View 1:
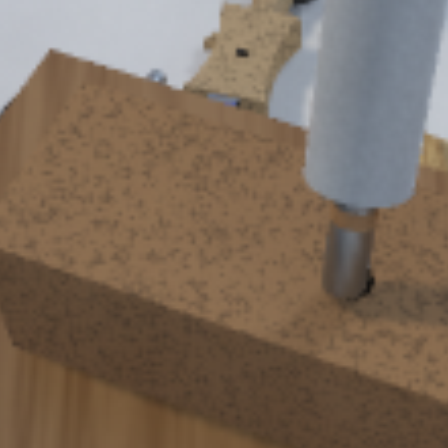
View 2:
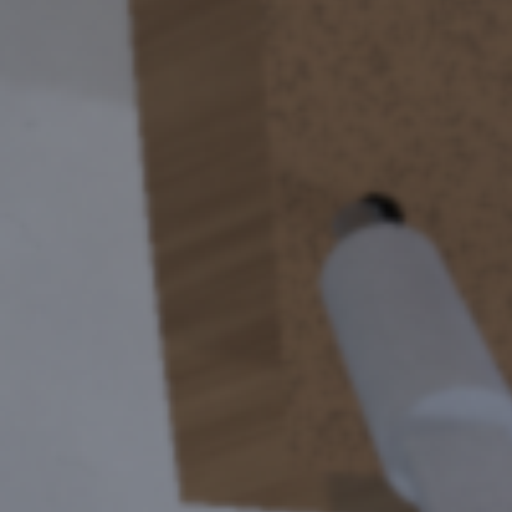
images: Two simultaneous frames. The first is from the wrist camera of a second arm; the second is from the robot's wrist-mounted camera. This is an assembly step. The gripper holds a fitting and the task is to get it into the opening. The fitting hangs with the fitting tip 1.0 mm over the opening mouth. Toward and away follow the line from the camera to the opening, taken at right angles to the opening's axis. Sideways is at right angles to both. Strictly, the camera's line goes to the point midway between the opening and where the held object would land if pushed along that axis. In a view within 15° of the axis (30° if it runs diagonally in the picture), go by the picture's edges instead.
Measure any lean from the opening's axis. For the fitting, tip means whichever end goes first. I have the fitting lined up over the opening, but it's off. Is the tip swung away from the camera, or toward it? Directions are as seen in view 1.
Toward the camera.

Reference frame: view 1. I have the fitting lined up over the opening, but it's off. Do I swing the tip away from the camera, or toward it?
Away from the camera.

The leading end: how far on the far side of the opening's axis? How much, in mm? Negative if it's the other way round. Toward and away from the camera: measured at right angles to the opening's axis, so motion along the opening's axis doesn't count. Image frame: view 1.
-1.7

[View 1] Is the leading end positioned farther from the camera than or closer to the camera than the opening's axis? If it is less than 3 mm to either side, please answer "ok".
ok

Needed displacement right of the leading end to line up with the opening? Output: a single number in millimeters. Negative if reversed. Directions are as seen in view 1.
0.8

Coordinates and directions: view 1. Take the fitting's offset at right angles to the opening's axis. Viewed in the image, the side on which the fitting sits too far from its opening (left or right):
Left

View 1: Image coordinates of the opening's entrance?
[349, 280]

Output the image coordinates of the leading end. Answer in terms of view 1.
[342, 288]

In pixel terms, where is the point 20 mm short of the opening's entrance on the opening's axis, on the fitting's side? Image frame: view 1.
[343, 138]

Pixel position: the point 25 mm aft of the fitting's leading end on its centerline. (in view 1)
[378, 51]

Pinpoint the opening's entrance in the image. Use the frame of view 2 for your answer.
[377, 217]

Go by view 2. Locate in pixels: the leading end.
[356, 221]

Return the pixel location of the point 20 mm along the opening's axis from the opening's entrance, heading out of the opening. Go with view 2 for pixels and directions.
[335, 316]

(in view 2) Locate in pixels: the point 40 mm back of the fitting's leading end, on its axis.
[456, 450]

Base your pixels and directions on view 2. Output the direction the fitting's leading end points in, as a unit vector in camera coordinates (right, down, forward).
[-0.30, -0.42, 0.86]

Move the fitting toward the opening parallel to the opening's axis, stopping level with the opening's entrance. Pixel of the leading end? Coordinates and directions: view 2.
[358, 217]

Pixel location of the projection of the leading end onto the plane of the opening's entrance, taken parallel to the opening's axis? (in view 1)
[343, 294]

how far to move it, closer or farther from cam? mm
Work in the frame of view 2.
closer, 0.8 mm

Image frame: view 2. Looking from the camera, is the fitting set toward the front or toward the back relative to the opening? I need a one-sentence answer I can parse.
It is set toward the back.
